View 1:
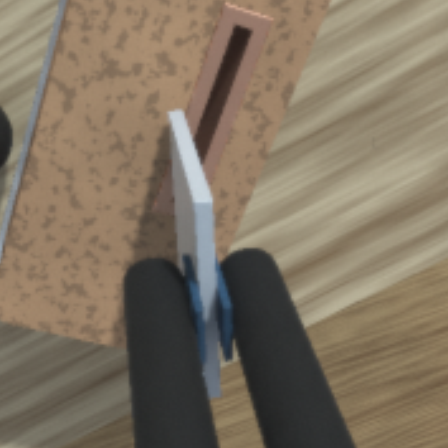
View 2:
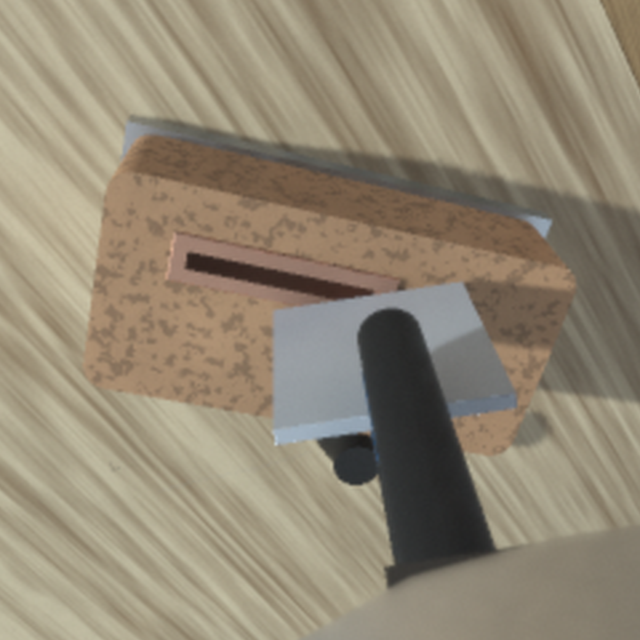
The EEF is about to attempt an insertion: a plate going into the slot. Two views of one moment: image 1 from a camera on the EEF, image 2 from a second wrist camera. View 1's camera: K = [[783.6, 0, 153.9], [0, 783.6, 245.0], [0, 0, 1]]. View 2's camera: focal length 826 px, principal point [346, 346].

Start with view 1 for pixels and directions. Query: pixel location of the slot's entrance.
[209, 120]

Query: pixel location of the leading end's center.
[180, 196]

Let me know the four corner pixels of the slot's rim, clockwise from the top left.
[234, 24], [253, 30], [187, 206], [170, 202]

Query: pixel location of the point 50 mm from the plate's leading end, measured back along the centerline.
[206, 297]

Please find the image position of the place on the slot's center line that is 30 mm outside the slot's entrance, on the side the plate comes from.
[228, 165]

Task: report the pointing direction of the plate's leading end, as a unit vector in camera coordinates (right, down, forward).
[-0.08, -0.47, 0.88]

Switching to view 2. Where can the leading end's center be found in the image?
[368, 302]

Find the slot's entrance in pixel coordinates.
[284, 280]

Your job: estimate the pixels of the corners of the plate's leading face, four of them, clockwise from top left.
[273, 309], [461, 281], [462, 294], [276, 322]

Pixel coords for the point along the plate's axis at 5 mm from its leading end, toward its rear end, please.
[370, 310]

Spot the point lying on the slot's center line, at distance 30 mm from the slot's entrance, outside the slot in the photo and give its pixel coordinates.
[285, 336]

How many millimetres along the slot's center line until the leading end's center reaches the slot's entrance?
1.2 mm

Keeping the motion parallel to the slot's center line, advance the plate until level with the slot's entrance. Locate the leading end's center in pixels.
[368, 300]

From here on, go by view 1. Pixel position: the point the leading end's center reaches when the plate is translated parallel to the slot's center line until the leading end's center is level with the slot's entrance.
[180, 195]

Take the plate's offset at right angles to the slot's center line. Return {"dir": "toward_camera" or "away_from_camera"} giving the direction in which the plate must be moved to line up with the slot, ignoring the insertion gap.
{"dir": "toward_camera"}

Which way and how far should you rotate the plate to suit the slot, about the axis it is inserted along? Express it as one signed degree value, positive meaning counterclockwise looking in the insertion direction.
-22°

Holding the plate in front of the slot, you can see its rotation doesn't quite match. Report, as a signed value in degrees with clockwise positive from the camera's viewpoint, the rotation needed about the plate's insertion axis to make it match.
+22 degrees
